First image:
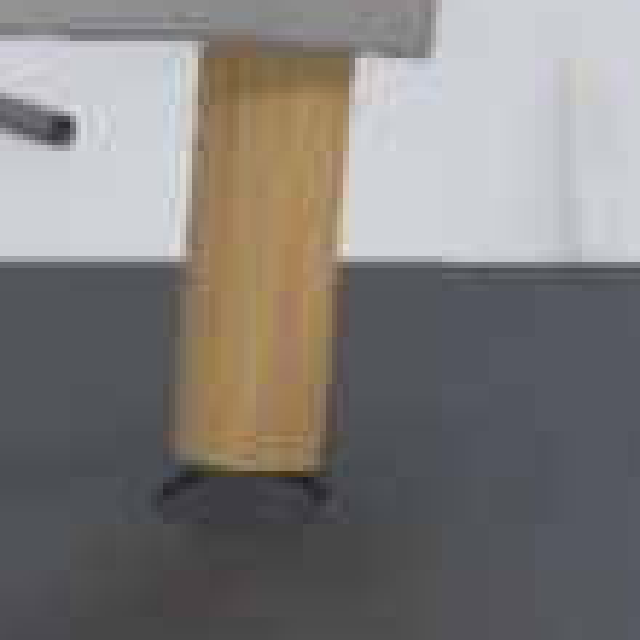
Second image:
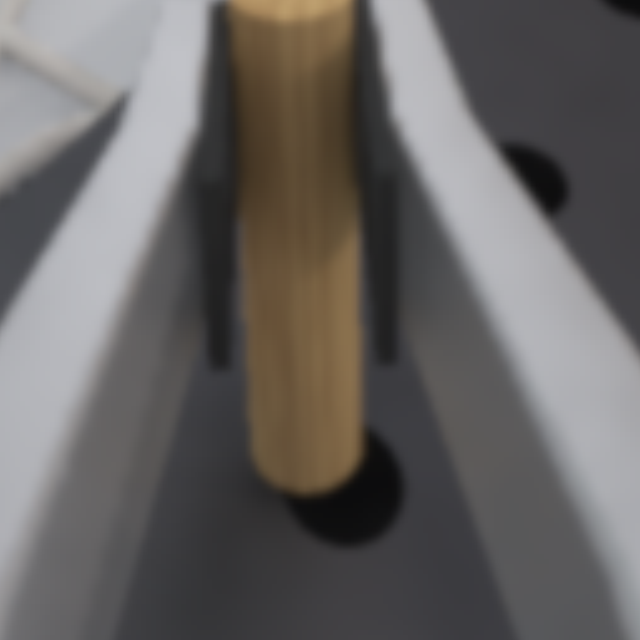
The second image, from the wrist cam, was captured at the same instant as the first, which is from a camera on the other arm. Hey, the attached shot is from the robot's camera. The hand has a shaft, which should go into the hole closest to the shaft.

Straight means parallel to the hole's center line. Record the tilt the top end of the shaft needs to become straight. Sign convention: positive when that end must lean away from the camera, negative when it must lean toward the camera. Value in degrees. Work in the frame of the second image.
-10°
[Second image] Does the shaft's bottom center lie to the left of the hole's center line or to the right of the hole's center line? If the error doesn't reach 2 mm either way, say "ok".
Left
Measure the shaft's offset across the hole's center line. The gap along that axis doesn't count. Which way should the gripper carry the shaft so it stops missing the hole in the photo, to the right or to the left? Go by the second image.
It should carry it to the right.
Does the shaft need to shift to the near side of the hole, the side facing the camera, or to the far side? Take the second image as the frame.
near
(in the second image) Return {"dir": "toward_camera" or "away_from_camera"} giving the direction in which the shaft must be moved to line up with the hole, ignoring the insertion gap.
{"dir": "toward_camera"}
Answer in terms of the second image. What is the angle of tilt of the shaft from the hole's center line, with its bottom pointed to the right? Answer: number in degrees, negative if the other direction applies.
9
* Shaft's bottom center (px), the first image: x=245, y=454
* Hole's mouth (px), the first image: x=242, y=498
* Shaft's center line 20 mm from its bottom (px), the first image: x=261, y=256
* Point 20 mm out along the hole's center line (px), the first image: x=234, y=308
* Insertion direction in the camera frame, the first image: [-0.05, 0.84, 0.54]
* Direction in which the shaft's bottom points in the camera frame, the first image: [-0.13, 0.93, 0.34]
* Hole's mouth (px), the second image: x=343, y=480
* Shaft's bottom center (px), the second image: x=306, y=442
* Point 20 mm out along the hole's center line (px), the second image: x=360, y=387
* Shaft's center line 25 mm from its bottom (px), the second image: x=301, y=290
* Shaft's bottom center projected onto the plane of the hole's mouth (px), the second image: x=305, y=451
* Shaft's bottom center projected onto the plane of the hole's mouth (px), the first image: x=246, y=472
